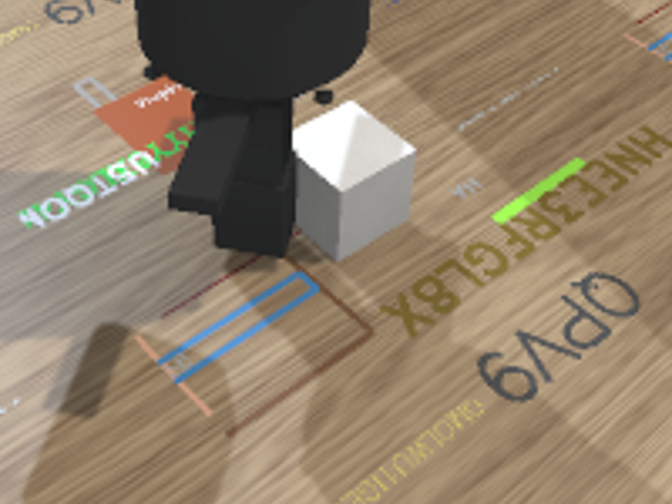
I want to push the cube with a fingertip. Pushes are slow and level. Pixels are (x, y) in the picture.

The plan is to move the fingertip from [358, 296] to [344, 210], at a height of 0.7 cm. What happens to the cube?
It slides, and turns clockwise by about 20° (seen from above).
